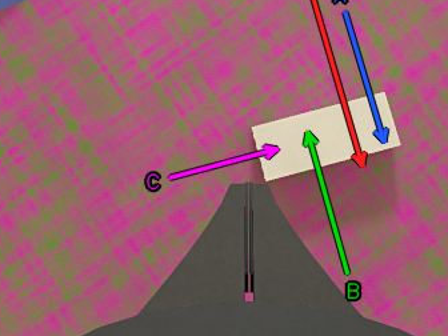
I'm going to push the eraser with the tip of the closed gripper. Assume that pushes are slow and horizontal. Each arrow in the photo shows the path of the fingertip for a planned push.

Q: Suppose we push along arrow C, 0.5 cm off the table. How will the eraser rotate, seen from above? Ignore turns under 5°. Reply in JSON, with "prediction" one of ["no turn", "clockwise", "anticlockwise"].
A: {"prediction": "no turn"}
